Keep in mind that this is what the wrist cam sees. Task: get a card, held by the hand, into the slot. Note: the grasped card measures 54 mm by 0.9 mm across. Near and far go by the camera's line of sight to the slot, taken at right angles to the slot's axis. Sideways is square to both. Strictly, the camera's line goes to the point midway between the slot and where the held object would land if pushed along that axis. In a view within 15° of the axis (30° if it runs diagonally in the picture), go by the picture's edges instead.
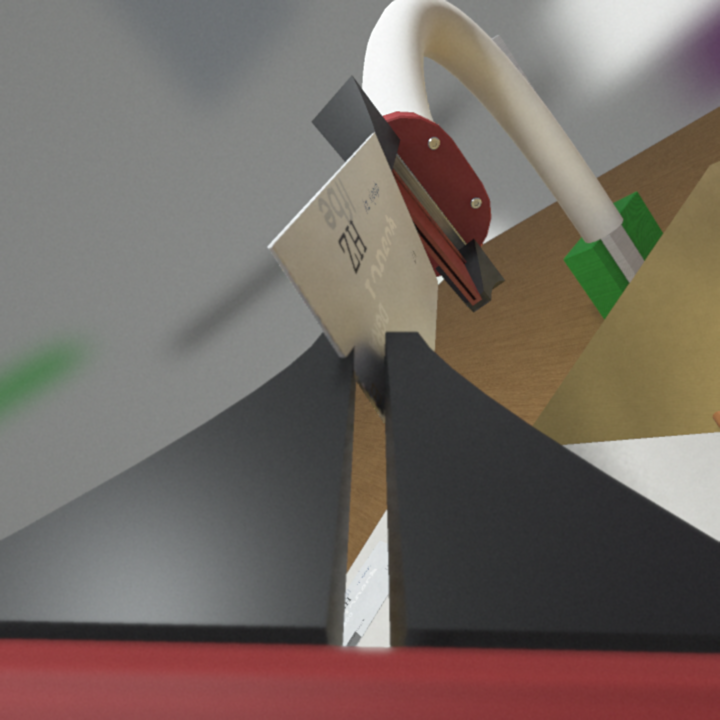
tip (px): [408, 215]
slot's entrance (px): [433, 249]
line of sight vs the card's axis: 18.9°
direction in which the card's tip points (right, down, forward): [0.17, -0.62, 0.77]
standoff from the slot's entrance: 0.9 mm
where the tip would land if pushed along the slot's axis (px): [408, 214]

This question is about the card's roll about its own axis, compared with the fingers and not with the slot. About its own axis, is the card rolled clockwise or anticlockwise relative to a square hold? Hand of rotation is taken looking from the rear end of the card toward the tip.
anticlockwise

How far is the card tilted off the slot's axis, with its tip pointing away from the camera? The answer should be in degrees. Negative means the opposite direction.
0.0

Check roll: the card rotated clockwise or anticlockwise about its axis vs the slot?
clockwise

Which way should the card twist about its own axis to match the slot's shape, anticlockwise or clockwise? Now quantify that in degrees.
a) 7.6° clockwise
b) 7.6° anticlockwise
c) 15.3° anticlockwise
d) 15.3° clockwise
c

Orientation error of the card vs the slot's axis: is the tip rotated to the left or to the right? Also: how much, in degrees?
right, 9.5°

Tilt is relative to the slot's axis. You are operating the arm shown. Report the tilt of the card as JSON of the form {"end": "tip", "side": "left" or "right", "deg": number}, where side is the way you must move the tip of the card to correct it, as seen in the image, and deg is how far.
{"end": "tip", "side": "left", "deg": 9.5}

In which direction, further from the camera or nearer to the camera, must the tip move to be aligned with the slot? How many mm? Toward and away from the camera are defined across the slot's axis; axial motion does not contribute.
further, 15.0 mm

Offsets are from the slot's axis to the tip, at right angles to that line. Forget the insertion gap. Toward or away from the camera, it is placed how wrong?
Too much toward the camera

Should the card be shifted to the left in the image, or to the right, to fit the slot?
It should be shifted to the right.
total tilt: 9.5°
